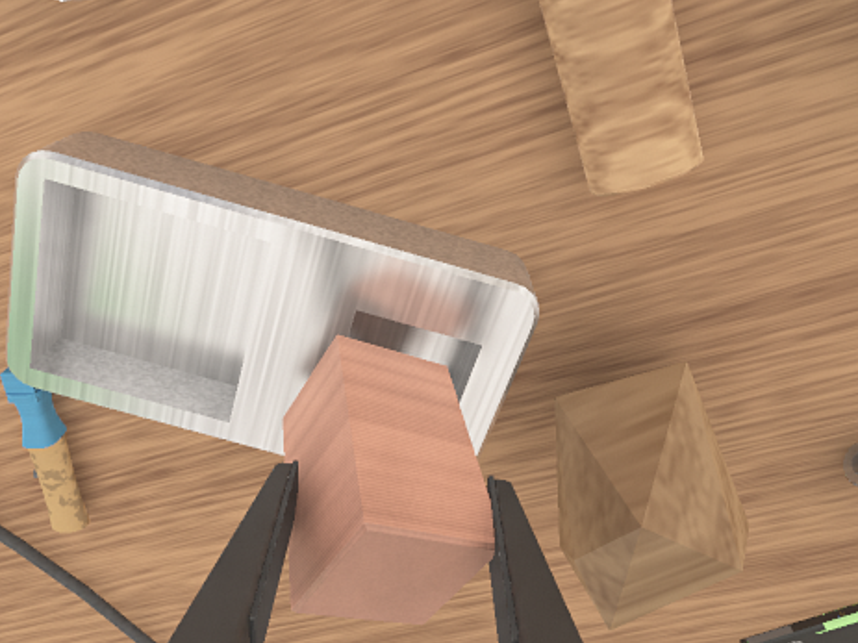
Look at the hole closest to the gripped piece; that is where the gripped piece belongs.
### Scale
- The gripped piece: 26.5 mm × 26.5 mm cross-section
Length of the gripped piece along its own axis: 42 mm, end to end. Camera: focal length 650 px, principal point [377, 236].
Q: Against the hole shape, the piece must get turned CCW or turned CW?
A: CCW
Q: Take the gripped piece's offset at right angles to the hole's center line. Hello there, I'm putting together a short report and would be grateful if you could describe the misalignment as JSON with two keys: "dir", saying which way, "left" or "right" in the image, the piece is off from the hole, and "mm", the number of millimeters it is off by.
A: {"dir": "left", "mm": 7.9}
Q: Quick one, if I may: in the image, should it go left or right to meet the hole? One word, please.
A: right
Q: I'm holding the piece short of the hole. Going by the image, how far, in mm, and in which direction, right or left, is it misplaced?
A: 7.9 mm, left
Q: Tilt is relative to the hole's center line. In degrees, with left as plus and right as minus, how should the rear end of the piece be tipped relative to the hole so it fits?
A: +14°
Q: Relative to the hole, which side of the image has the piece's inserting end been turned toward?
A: Left
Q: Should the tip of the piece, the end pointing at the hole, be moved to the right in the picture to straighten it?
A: Yes
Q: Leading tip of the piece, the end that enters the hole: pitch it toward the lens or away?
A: Away
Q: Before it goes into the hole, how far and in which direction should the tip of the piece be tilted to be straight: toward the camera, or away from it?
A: 13° away from the camera
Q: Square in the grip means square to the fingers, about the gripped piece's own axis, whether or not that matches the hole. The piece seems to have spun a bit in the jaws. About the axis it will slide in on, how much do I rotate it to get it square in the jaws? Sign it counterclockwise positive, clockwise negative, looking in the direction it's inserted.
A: 27°
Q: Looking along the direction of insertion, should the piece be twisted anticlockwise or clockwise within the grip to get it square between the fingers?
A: anticlockwise
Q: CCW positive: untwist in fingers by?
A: +27°
